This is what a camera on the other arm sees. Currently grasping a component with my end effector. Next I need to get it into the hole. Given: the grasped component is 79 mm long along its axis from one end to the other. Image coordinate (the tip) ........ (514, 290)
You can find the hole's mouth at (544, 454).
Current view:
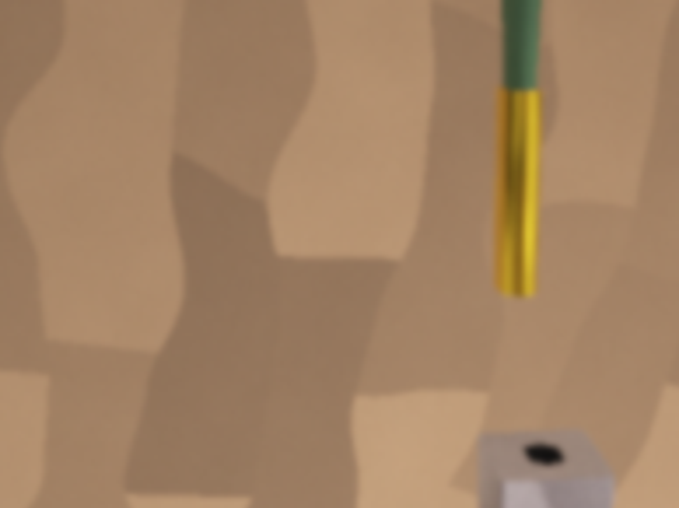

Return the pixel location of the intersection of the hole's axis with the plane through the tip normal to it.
(549, 291)

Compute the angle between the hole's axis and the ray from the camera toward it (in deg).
69.3

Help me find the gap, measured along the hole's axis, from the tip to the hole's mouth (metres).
0.0177

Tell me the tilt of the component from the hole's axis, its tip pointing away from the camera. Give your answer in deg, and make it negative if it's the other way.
-0.1

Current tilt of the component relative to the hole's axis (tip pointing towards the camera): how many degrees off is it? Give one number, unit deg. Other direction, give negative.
0.1

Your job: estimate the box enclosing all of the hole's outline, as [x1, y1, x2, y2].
[523, 443, 565, 465]

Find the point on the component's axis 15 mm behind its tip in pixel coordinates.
(518, 134)

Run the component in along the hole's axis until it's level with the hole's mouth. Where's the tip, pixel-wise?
(511, 453)

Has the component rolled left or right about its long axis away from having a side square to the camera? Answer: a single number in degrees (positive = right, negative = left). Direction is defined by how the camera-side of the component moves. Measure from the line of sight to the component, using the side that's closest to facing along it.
16.2

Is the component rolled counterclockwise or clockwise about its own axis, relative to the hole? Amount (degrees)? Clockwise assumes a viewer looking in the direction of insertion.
4.9° counterclockwise

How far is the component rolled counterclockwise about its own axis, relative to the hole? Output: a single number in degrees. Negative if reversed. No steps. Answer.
4.9
